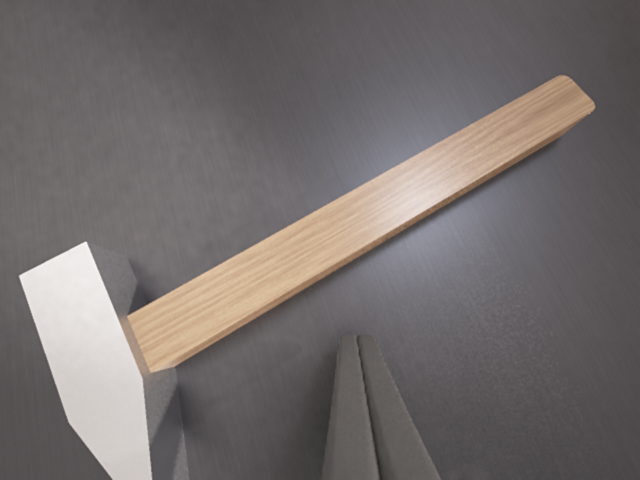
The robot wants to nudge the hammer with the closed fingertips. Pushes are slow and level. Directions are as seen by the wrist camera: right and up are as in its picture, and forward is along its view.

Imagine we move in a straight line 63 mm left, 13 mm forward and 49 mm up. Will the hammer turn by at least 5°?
Yes

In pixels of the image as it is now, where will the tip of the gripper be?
[206, 214]

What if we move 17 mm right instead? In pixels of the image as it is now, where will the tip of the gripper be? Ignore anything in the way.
[401, 338]
